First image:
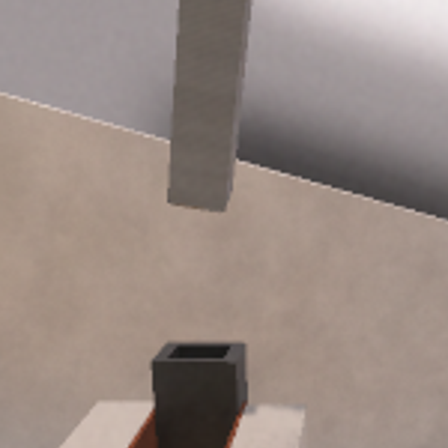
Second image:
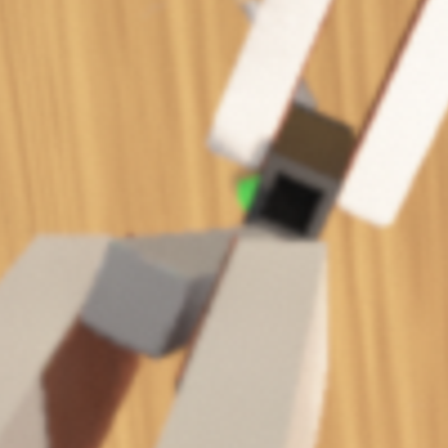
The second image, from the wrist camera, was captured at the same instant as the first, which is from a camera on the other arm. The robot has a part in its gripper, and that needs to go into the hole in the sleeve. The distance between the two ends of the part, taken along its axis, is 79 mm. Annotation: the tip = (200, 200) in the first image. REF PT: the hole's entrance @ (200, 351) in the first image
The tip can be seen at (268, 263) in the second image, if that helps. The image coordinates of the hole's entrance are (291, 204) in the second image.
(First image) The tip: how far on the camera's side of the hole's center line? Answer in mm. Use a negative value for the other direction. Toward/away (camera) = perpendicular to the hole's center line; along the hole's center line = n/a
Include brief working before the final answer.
The first image: tip at (200, 200), hole at (200, 351)
The second image: tip at (268, 263), hole at (291, 204)
Let g be the gap along the axis, d the offset away from the first image's camera, and s the offset to the right in the first image
s ≈ 1.0 mm
In the first image it looks 22.7 mm out along the axis: 0.97 g + 0.23 d = 22.7
In the second image it looks 9.4 mm out along the axis: 0.31 g + 0.95 d + 0.05 s = 9.4
Solving: g = 22.8 mm, d = 2.4 mm
Final answer: -2.4
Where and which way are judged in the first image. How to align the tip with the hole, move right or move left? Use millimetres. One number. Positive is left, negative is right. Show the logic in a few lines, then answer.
Tip at (200, 200), hole at (200, 351)
Gap along the axis ≈ 22.7 mm
Pushed straight in, it lands at (206, 347)
Its miss has a component of 5.9 px right
Scale that way ≈ 6.17 px/mm
Offset = 5.9 / 6.17 = 1.0 mm
Final answer: +1.0
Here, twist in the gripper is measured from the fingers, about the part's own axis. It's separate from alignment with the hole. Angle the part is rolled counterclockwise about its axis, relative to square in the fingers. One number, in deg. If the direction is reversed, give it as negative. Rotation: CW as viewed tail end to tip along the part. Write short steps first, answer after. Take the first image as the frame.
Across its tip, its midline runs from (175, 196) to (224, 204)
Square in the fingers, that would run from (175, 199) to (224, 201)
So it's rolled about 23° clockwise
Final answer: -23
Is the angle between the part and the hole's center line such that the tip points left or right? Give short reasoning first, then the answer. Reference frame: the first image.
Tip at (200, 200)
20 mm back along its center line: (212, 56)
If it were straight, that would be at (194, 52)
The difference has a component of 17.3 px right
At about 7.11 px/mm, that's 17.3 / 7.11 = 2.4 mm
Its tail end leans asin(2.4 / 20) = 7° that way, so its tip points left
Final answer: Left
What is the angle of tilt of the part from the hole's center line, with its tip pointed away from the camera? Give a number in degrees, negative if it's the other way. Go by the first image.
+16
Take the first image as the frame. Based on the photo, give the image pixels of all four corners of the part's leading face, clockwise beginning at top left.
(179, 187), (228, 196), (221, 213), (170, 204)
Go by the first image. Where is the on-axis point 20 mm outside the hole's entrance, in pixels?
(194, 220)
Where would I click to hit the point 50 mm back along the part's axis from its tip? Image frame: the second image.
(198, 282)
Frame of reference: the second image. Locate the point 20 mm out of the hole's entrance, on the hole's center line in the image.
(279, 243)
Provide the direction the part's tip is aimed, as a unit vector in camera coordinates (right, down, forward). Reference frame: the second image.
[0.16, -0.18, 0.97]
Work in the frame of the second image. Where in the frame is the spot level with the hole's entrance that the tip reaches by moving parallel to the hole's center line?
(282, 217)
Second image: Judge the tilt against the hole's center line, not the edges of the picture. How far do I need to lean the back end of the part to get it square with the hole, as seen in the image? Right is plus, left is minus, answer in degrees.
8°
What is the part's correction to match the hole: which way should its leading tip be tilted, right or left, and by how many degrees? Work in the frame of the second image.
Left, 8 degrees
